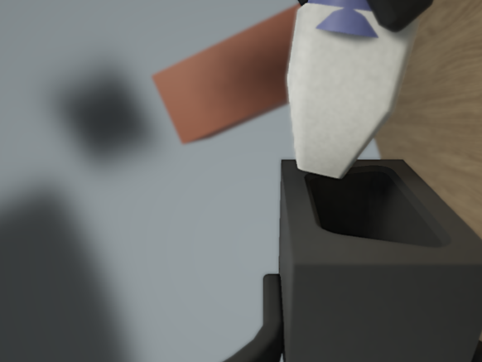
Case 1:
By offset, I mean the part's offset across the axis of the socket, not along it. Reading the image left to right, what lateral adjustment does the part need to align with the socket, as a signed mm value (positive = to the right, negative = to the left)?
+9.2 mm
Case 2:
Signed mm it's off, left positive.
9.2 mm
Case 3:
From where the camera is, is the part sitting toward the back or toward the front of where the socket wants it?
back
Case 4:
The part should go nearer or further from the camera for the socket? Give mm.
Nearer, 11.0 mm.
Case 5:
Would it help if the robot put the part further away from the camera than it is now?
No
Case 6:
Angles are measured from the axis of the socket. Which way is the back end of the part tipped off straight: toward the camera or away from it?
The back end is tipped away from the camera.
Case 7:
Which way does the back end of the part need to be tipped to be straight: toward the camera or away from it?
The back end needs to be tipped toward the camera.
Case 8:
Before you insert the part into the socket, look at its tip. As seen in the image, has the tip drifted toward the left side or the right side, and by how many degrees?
The left side, 7 degrees
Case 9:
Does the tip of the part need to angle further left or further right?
Further right
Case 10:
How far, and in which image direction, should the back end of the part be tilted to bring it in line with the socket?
7° to the left
